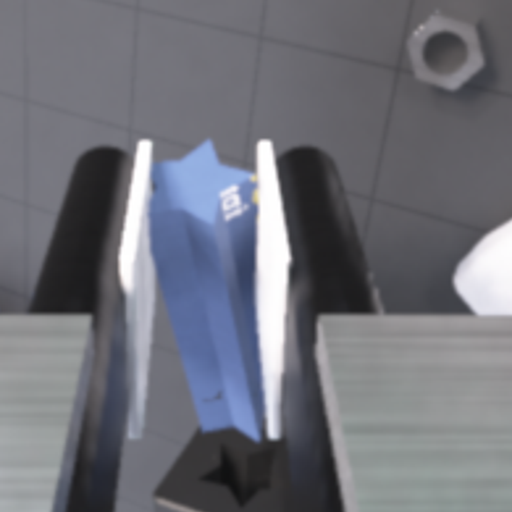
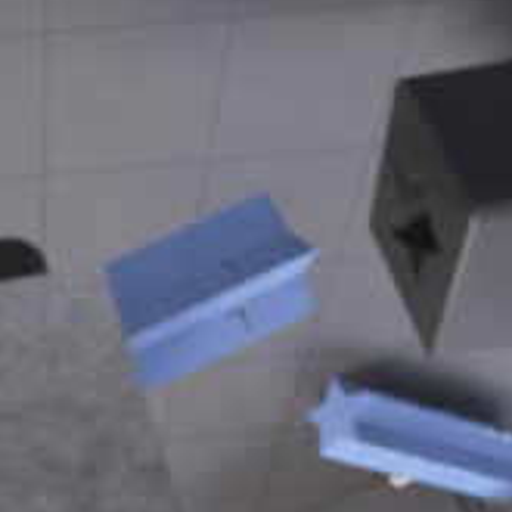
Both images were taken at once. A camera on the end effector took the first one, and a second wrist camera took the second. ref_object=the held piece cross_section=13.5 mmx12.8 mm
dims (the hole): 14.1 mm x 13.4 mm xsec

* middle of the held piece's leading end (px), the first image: (241, 401)
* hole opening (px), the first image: (245, 472)
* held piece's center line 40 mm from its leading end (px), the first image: (198, 213)
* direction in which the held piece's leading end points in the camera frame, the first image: [0.15, 0.71, 0.69]
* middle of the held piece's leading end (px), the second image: (280, 251)
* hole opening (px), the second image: (413, 220)
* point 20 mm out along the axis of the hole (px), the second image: (219, 251)
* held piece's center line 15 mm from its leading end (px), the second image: (156, 309)
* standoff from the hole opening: 13.8 mm
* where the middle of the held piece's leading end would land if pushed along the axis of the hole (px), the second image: (415, 230)
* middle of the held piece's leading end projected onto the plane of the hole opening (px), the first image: (239, 474)

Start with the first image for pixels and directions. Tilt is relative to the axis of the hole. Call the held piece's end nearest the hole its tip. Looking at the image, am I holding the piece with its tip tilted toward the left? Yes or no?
No

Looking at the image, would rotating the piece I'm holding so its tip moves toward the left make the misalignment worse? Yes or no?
No

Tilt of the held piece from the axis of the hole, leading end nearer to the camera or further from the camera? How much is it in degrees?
further, 20 degrees

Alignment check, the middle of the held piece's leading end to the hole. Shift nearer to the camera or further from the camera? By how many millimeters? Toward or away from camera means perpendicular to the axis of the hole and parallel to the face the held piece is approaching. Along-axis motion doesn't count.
further, 0.6 mm

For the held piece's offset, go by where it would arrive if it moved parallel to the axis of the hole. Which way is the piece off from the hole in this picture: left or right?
left

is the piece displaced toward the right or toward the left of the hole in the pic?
toward the left

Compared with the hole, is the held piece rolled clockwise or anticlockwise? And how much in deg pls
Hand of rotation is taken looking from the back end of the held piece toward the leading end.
anticlockwise, 25 degrees

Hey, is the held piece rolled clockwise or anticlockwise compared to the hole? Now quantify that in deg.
anticlockwise, 25 degrees
